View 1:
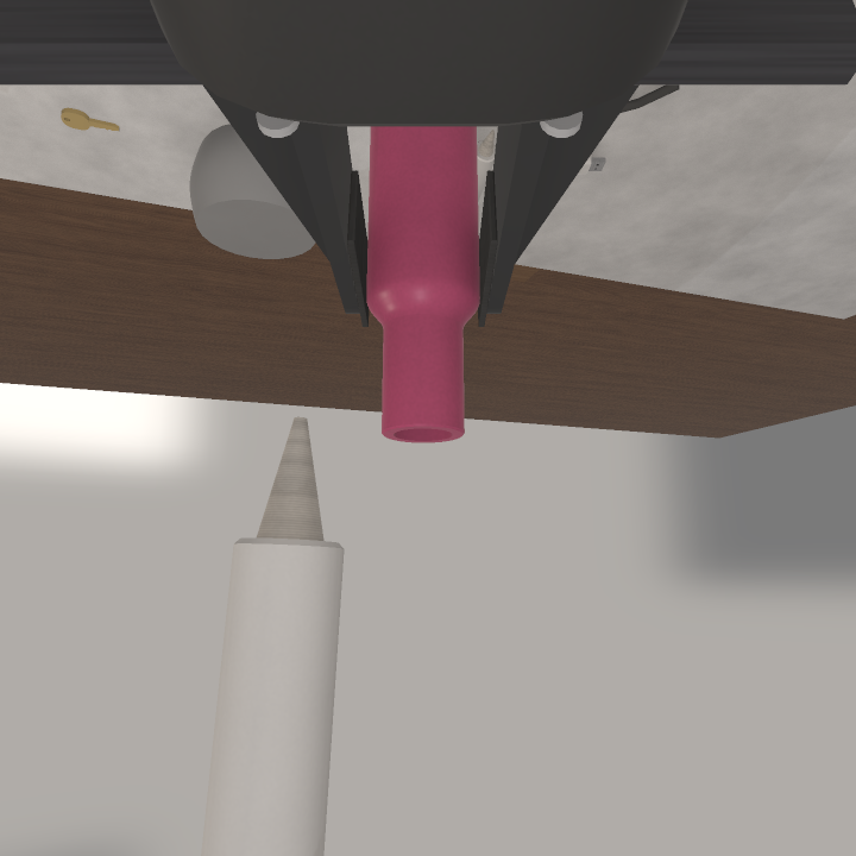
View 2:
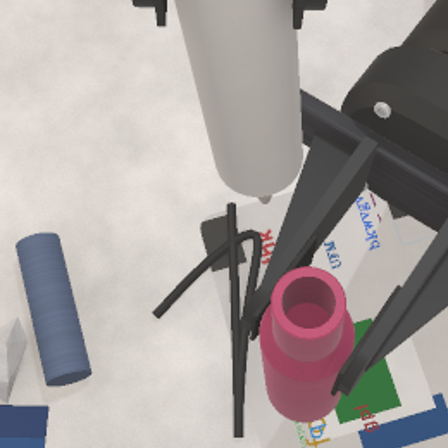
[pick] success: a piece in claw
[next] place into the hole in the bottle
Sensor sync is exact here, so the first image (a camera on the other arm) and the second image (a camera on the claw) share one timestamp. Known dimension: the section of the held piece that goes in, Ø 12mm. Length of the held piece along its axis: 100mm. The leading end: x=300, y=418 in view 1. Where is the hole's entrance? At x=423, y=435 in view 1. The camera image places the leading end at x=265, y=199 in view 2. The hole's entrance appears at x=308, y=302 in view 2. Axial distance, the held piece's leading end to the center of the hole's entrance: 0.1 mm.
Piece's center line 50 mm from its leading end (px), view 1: x=276, y=706
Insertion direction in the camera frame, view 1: [0.00, -0.98, 0.22]
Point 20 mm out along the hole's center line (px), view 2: x=310, y=276
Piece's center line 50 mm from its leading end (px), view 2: x=249, y=95
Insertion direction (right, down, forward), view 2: [0.06, 0.38, 0.92]
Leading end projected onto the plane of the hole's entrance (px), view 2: x=265, y=199
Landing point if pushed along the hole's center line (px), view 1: x=300, y=417
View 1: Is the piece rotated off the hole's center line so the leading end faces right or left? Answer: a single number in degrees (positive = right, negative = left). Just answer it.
2
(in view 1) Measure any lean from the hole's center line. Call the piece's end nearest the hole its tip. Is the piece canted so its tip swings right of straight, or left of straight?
Right
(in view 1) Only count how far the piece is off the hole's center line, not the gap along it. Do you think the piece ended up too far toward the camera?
Yes
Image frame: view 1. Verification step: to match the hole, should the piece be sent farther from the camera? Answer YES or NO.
YES
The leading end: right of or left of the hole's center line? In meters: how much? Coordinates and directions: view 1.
Left, 0.024 m
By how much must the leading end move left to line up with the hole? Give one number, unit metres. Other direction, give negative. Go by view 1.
-0.024
